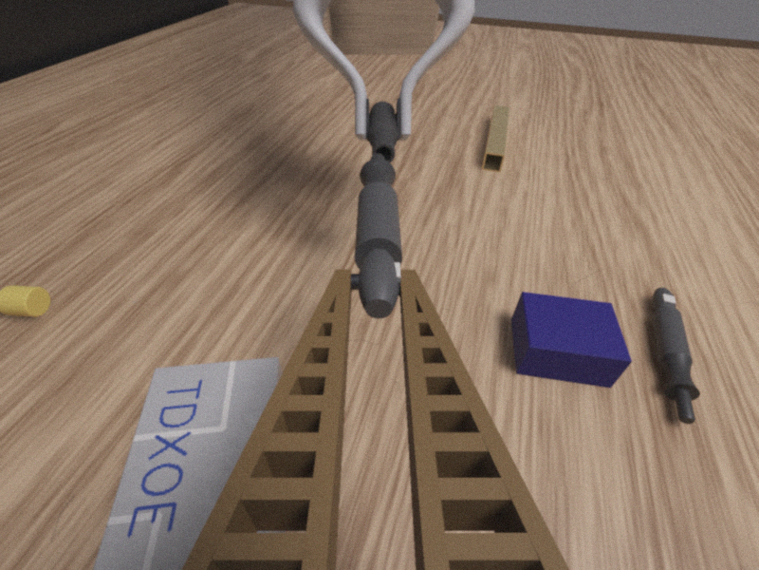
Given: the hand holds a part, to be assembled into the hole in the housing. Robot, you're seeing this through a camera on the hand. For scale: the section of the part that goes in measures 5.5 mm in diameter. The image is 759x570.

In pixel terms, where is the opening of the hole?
(383, 154)

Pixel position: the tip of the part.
(377, 159)

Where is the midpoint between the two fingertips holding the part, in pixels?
(375, 276)

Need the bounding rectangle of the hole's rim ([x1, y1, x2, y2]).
[375, 146, 391, 162]

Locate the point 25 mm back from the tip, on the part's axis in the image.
(377, 191)

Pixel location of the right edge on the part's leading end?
(383, 159)

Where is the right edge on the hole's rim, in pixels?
(391, 154)

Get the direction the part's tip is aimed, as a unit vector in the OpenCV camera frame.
[0.00, -0.66, 0.75]

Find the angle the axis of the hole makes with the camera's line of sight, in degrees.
23

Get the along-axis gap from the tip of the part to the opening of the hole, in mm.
5

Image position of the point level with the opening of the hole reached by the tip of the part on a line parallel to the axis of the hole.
(377, 154)

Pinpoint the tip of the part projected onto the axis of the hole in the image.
(383, 159)

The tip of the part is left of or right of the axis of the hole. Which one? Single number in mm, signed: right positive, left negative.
-2

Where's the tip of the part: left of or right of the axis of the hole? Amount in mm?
2 mm left

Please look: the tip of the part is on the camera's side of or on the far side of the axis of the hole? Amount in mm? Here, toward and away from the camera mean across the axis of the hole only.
0 mm

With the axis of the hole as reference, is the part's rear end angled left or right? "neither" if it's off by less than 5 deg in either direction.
neither

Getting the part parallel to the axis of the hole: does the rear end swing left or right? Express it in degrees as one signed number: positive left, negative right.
0

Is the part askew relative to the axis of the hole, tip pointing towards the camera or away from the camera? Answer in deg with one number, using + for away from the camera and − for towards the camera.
0
